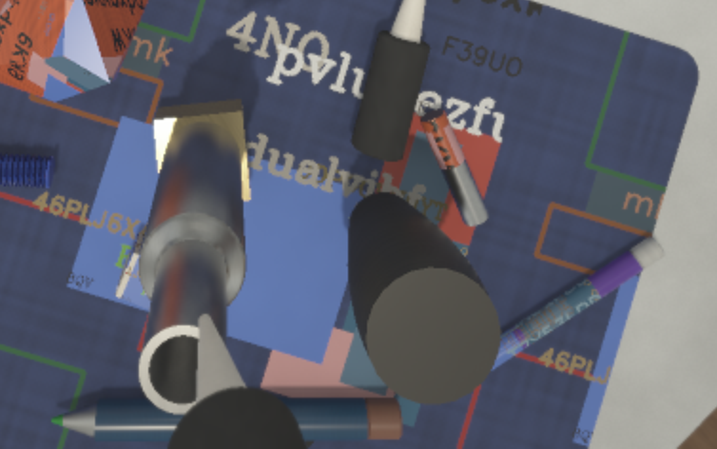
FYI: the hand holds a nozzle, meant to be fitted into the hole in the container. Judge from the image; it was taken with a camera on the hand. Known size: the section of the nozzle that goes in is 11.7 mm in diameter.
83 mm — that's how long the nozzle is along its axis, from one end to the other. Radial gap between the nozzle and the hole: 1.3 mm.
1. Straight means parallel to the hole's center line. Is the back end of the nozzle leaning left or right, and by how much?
Right, 8°

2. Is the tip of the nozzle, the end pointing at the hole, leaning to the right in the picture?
No

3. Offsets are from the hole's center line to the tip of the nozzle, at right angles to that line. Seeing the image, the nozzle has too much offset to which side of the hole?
The right

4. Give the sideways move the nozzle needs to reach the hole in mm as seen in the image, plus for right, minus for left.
-3.7 mm

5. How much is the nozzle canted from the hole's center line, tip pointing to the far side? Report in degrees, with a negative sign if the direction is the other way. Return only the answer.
3

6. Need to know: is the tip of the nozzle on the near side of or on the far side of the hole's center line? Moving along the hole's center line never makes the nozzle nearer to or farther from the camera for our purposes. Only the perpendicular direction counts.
Near side

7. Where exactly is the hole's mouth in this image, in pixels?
[182, 369]

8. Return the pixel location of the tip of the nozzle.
[204, 320]

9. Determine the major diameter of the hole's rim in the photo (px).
69

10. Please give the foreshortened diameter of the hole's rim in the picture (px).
67

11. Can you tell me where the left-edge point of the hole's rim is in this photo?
[148, 367]

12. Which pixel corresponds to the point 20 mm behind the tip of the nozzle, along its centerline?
[218, 380]

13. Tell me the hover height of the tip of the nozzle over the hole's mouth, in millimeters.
11.4

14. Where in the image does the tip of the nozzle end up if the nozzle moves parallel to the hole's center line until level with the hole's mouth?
[206, 289]

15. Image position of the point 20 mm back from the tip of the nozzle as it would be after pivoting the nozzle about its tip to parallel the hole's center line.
[201, 386]
